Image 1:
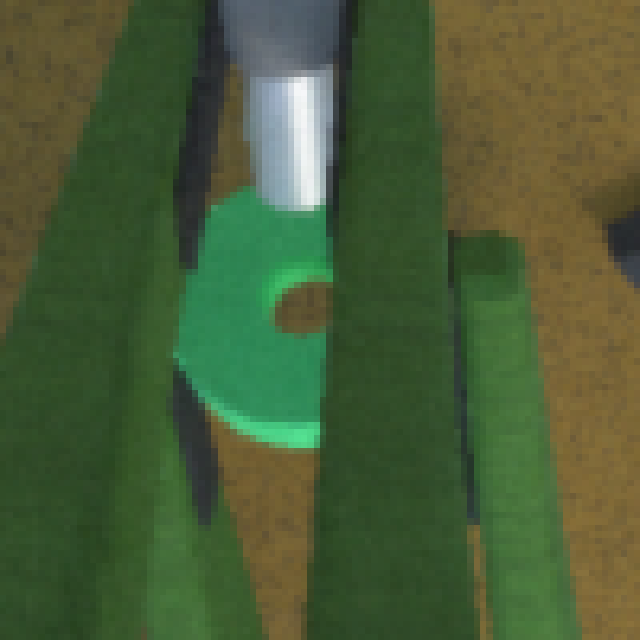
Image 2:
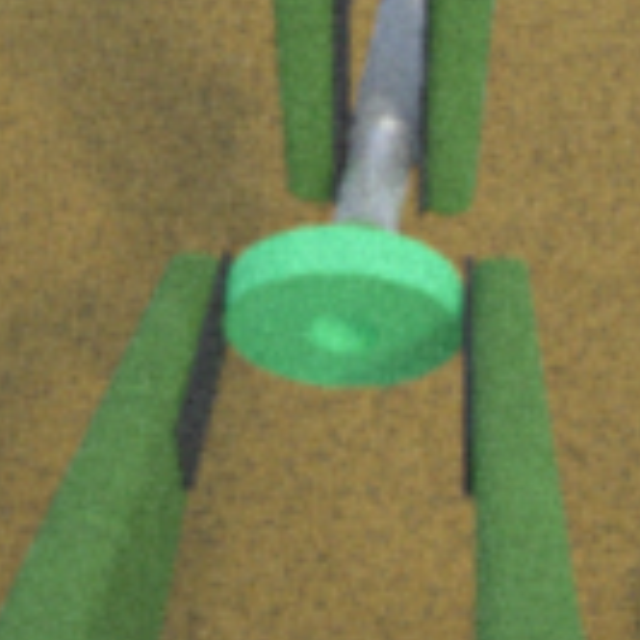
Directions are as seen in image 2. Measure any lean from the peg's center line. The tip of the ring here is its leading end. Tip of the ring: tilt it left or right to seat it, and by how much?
Right by 8°

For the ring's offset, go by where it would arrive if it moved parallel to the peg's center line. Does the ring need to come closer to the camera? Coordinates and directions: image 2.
No.

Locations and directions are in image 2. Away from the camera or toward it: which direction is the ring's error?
Toward the camera.

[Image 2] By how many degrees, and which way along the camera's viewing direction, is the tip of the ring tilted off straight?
12° toward the camera

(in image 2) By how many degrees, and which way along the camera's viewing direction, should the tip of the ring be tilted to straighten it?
12° away from the camera

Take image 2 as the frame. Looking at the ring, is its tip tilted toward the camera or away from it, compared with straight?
toward
